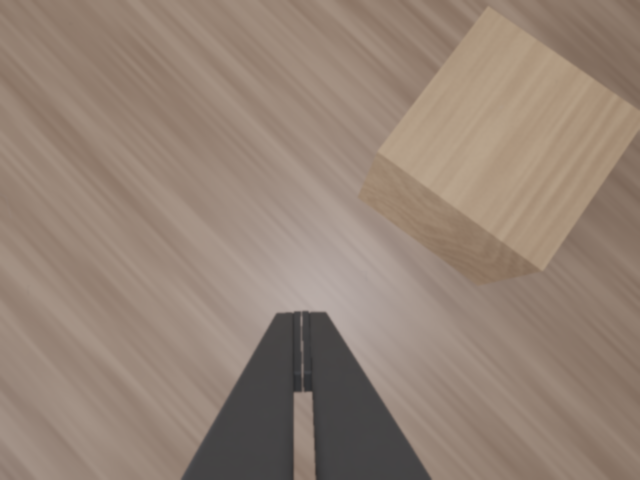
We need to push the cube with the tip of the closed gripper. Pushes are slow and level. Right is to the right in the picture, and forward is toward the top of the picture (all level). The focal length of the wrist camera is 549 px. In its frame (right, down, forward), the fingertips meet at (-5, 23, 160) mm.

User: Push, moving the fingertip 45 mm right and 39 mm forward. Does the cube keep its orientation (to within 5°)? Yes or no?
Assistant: Yes

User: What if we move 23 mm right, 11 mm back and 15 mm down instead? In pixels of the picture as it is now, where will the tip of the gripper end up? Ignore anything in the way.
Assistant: (374, 353)

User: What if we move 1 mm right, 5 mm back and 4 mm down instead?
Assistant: (303, 337)
